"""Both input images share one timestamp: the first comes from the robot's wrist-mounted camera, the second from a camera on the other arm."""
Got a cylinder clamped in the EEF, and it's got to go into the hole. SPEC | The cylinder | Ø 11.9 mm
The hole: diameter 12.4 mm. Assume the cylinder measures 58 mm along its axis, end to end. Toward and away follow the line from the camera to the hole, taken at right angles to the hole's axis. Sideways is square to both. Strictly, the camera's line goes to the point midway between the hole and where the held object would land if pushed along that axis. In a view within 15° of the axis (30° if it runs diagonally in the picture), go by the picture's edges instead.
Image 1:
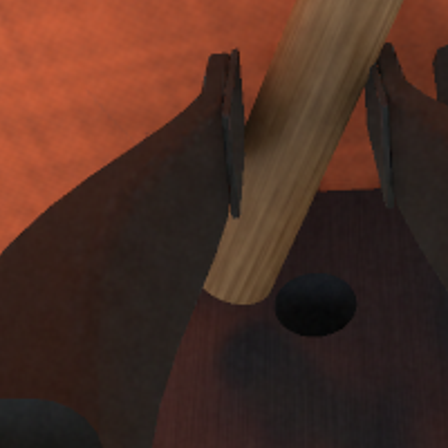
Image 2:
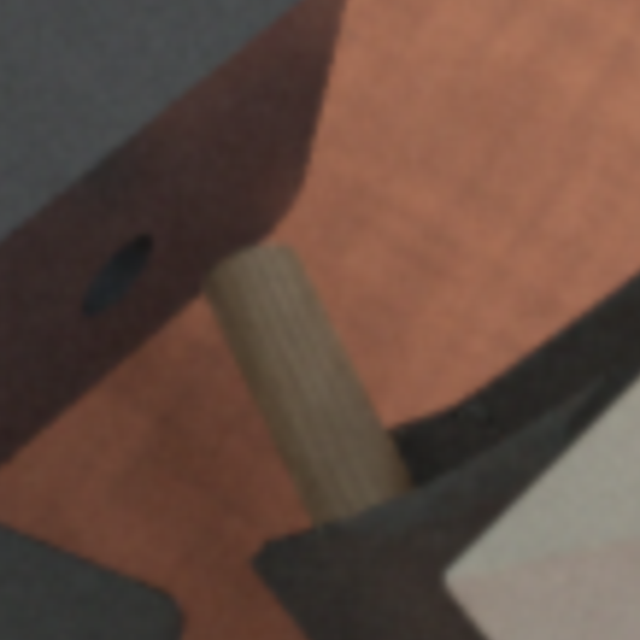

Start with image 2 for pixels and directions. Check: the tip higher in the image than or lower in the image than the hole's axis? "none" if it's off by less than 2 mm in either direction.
higher
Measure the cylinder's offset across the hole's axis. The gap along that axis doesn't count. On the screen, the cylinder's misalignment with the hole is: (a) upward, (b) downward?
(a) upward
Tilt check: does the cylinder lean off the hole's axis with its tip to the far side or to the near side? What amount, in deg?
6 deg to the far side
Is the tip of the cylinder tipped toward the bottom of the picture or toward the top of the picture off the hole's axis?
up
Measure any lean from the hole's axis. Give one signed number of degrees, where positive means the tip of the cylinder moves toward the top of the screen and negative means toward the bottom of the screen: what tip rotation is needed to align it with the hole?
-23
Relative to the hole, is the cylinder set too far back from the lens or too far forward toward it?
Too far back from the lens, 3.9 mm.
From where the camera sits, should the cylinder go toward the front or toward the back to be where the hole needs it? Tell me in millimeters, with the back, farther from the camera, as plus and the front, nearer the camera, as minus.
-3.9 mm
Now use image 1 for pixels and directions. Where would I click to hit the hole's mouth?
(315, 304)
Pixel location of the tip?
(232, 273)
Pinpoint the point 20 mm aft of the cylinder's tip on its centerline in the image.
(275, 172)
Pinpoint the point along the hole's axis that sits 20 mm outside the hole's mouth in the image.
(305, 215)
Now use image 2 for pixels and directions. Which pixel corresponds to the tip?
(248, 269)
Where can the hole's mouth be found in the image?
(117, 275)
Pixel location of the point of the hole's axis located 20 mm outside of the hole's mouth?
(250, 394)
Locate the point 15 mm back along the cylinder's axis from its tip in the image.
(307, 389)
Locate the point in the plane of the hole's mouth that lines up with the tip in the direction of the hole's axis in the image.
(183, 213)
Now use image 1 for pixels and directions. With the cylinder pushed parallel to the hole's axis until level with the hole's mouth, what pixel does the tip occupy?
(240, 315)
